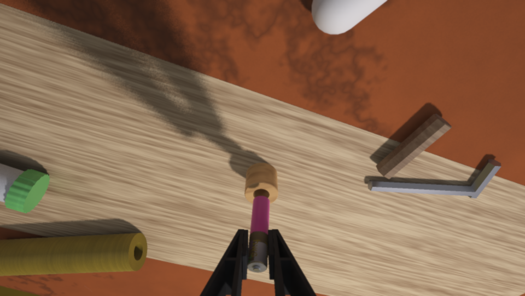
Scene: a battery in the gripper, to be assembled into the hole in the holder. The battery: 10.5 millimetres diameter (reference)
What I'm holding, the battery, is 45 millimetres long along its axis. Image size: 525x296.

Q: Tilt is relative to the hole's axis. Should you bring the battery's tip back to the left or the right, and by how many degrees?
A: The left, 2°

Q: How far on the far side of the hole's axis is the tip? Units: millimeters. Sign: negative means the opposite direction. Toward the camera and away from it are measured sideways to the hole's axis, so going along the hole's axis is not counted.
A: -5.1

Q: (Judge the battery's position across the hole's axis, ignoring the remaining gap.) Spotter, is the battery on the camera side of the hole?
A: Yes

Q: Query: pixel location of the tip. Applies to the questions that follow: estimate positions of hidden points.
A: (261, 201)

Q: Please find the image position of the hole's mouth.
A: (261, 194)

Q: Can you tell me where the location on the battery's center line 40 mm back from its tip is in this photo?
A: (257, 260)

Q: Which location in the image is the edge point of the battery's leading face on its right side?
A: (269, 201)

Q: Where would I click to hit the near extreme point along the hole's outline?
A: (261, 188)

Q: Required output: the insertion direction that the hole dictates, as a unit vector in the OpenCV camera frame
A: [0.03, -0.61, 0.79]

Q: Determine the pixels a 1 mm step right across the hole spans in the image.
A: 1.5

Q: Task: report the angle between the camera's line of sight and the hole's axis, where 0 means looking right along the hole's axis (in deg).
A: 47°

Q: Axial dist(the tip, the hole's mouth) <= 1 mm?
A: No

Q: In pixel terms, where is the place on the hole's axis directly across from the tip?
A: (261, 206)

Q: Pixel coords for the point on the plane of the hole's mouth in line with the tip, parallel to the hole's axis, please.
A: (261, 189)
